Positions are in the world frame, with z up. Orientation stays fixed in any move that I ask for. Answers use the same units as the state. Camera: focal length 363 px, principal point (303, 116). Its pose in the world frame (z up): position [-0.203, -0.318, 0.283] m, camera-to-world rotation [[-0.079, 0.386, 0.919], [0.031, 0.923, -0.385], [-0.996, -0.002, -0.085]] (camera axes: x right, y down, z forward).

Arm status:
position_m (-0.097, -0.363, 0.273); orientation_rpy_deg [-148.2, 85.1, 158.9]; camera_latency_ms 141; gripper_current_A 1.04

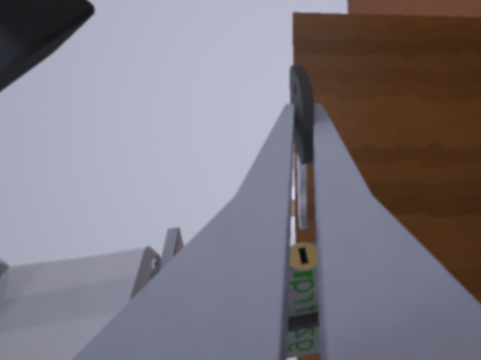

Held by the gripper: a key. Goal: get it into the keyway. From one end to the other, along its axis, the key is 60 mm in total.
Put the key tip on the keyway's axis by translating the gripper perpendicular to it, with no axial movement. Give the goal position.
(-0.097, -0.363, 0.273)
